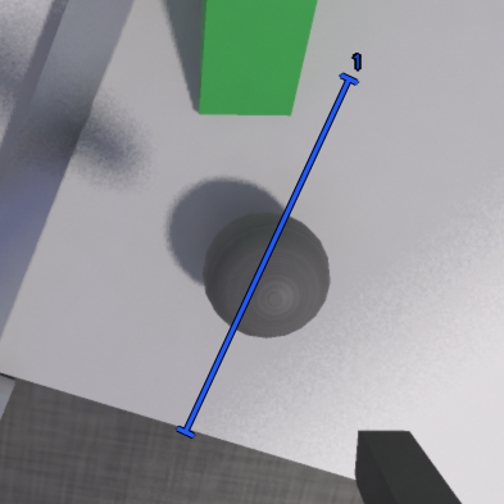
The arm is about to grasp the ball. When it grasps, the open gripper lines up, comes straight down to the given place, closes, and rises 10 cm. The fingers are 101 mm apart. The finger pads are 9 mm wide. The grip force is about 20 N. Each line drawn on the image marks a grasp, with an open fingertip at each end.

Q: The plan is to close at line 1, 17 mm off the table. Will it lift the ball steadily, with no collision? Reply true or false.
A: true
